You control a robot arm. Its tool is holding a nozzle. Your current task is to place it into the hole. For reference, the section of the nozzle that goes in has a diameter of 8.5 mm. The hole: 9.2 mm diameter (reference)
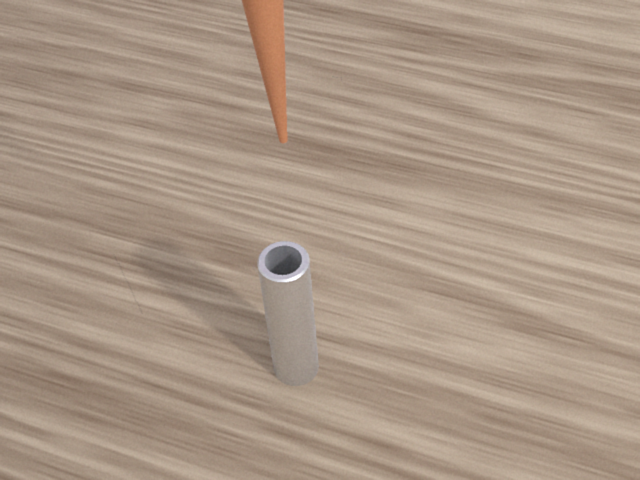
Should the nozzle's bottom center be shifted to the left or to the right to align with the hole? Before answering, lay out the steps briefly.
Bottom at (283, 140), hole at (283, 260)
Gap along the axis ≈ 43.5 mm
Pushed straight in, it lands at (297, 270)
Its miss has a component of 12.6 px to the right
Scale that way ≈ 4.16 px/mm
Offset = 12.6 / 4.16 = 3.0 mm
=> left

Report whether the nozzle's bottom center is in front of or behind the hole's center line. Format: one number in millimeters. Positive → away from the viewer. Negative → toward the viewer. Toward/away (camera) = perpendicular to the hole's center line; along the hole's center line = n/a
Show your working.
Bottom at (283, 140), hole at (283, 260)
Gap along the axis ≈ 43.5 mm
Pushed straight in, it lands at (297, 270)
Its miss has a component of 11.8 px toward the viewer
Scale that way ≈ 3.26 px/mm
Offset = 11.8 / 3.26 = 3.6 mm
=> -3.6

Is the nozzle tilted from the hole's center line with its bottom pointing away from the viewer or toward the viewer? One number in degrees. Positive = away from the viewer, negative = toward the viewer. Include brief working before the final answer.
If it were straight, the nozzle would be seen about 46° from end-on
It's seen about 44° from end-on
Its back end leans 46 - 44 = 2° toward the viewer, so its bottom points away from the viewer
=> +2
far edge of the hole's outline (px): (281, 245)
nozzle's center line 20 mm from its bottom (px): (272, 66)
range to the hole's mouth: 23.7 cm
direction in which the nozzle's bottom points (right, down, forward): [0.07, 0.62, 0.78]
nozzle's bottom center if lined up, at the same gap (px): (267, 129)
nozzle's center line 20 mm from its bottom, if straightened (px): (275, 64)
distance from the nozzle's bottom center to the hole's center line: 4.7 mm
